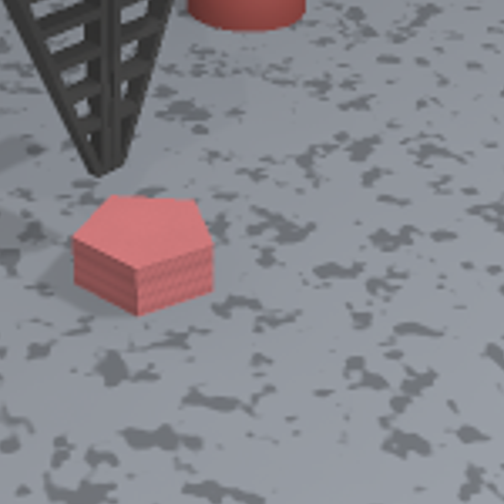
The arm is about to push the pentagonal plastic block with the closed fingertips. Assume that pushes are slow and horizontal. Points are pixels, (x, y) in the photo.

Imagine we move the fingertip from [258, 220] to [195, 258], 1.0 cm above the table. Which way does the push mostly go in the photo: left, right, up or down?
left

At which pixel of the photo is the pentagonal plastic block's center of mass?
[146, 252]

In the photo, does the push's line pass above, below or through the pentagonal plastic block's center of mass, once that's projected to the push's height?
Below it

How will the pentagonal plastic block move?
It slides, and turns clockwise by about 30° (seen from above).
